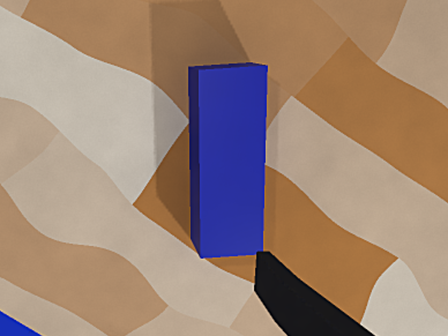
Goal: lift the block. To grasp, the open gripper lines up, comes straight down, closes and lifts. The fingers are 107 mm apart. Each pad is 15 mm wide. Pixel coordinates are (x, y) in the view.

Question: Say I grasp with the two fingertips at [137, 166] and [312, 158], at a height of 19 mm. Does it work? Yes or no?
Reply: Yes
